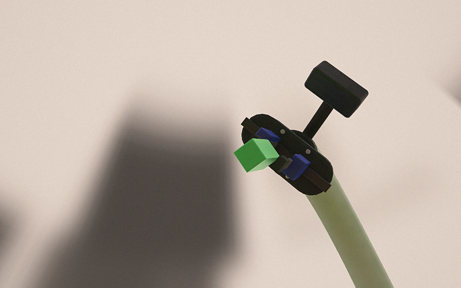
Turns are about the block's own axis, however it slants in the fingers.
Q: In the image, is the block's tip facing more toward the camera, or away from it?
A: toward
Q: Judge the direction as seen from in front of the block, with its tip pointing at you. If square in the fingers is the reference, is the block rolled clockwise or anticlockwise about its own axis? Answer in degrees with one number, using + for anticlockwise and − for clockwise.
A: -16
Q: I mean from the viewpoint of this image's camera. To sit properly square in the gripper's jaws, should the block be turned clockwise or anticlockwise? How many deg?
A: 16 deg anticlockwise
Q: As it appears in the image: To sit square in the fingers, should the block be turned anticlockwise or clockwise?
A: anticlockwise
